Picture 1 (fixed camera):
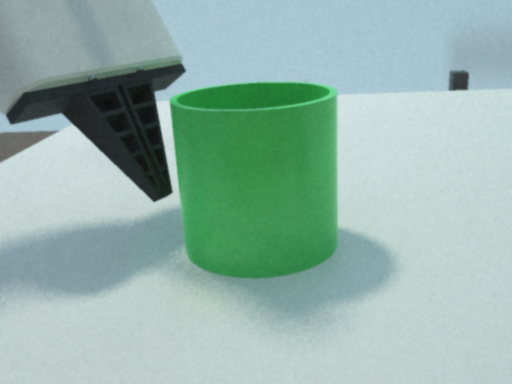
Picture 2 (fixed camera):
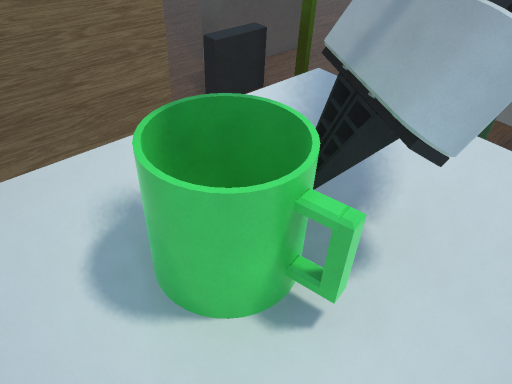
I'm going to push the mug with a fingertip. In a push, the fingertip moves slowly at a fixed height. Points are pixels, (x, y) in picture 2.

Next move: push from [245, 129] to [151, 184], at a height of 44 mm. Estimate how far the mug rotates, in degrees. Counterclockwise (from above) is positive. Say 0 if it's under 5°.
41
